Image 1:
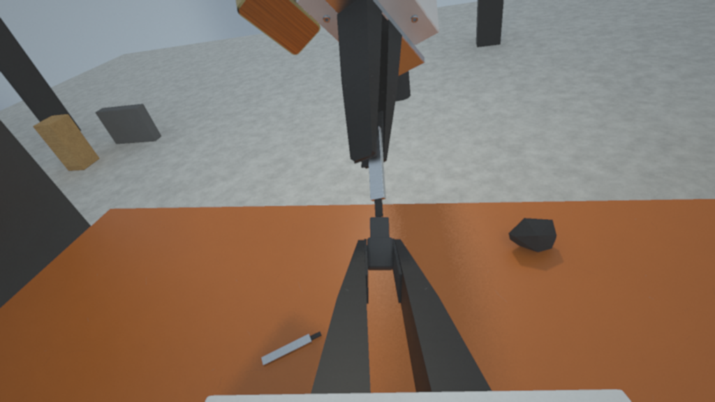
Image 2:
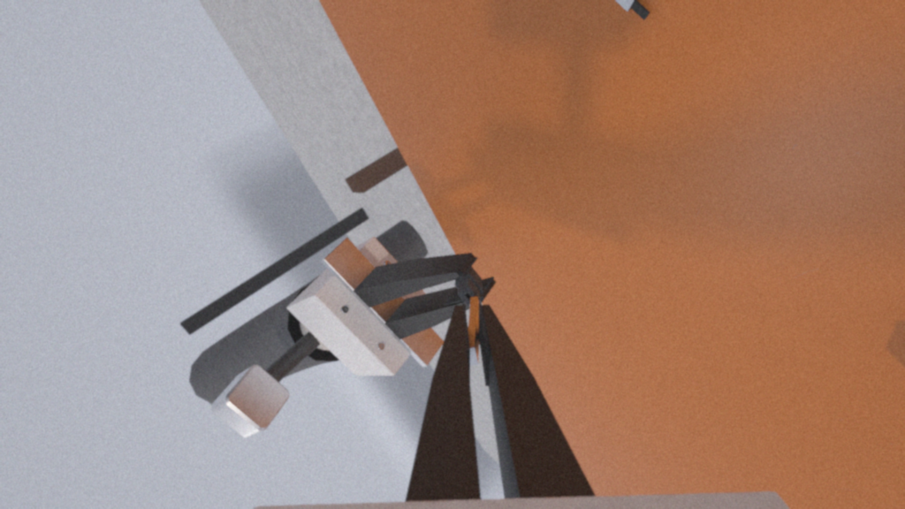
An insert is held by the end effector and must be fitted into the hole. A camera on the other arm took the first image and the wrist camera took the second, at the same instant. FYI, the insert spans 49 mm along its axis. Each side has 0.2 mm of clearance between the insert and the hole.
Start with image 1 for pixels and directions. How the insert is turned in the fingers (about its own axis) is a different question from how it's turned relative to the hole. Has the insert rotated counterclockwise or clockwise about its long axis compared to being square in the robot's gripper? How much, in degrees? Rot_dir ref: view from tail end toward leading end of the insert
Unclear from this view: somewhere between 5° counterclockwise and 35° counterclockwise. I'd look again from closer, or from another side.

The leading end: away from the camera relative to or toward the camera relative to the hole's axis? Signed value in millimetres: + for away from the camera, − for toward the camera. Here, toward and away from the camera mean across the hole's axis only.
4

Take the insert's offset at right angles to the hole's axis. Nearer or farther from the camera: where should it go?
nearer

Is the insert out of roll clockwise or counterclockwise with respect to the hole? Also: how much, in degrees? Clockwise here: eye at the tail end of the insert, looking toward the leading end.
Hard to tell from this view: somewhere between 30° clockwise and 0°. A closer look or another angle would help.
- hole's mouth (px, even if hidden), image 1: (379, 218)
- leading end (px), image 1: (379, 216)
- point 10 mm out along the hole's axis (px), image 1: (378, 199)
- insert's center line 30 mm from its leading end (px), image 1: (376, 161)
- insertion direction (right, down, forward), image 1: [0.00, 0.94, -0.35]
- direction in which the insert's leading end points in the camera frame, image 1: [0.04, 0.95, -0.30]
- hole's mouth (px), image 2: (469, 297)
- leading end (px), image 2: (476, 295)
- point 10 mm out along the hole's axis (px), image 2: (469, 307)
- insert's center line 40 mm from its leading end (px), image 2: (473, 343)
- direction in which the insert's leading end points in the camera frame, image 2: [0.08, -0.35, 0.93]
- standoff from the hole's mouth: 2 mm
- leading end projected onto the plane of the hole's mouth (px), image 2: (476, 293)
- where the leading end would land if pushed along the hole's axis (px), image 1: (379, 221)

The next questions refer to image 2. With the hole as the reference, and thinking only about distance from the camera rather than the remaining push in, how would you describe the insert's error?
Closer to the camera than the target

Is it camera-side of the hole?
Yes.
